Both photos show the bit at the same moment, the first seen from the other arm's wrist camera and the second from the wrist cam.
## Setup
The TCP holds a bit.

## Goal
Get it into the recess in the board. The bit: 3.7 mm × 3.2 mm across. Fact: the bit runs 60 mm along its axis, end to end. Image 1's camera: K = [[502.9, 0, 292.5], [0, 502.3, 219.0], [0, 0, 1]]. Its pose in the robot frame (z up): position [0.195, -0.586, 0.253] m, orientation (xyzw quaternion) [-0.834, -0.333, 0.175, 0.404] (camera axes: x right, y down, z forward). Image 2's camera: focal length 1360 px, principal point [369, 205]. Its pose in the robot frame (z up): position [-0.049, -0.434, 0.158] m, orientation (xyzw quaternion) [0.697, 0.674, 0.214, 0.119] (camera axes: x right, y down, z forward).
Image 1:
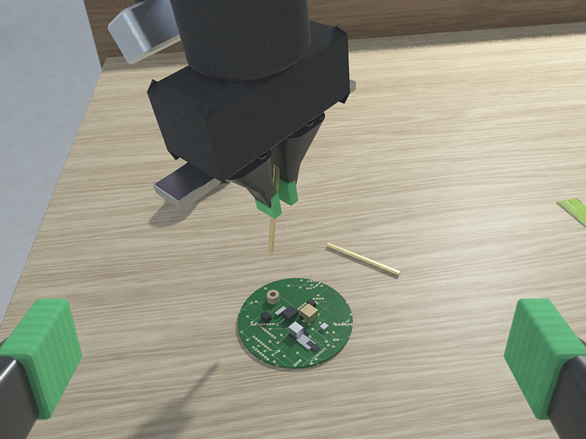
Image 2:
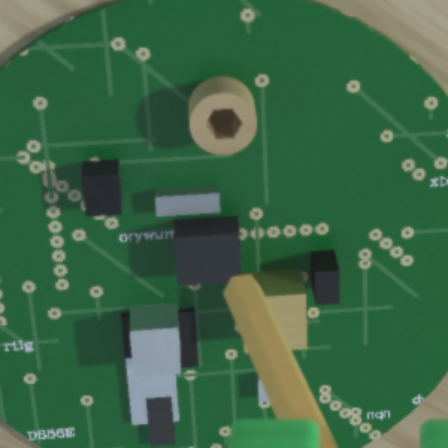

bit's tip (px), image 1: [270, 251]
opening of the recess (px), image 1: [273, 294]
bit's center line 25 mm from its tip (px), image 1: [273, 217]
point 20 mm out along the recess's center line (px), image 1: [271, 272]
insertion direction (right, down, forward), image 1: [0.02, 0.79, 0.61]
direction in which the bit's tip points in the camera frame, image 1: [-0.09, 0.86, 0.51]
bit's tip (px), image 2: [241, 288]
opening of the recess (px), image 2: [223, 124]
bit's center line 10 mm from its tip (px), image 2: [265, 343]
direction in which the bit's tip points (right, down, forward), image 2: [-0.30, -0.43, 0.85]
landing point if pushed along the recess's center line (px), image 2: [223, 128]
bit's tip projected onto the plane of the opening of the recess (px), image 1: [273, 294]

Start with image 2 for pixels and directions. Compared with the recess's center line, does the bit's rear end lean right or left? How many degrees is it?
9° right

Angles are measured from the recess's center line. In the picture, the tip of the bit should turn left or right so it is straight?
right

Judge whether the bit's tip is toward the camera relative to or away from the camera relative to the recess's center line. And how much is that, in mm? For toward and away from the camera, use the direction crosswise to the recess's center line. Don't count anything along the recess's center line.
0.5 mm away
